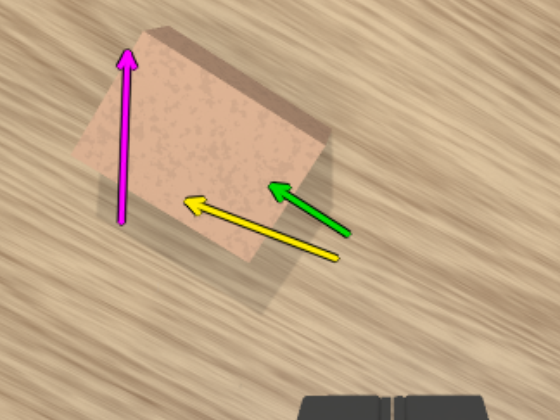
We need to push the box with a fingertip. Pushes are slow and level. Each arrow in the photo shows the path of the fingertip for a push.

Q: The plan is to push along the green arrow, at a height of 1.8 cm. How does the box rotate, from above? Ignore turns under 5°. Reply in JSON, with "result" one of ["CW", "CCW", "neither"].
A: {"result": "neither"}
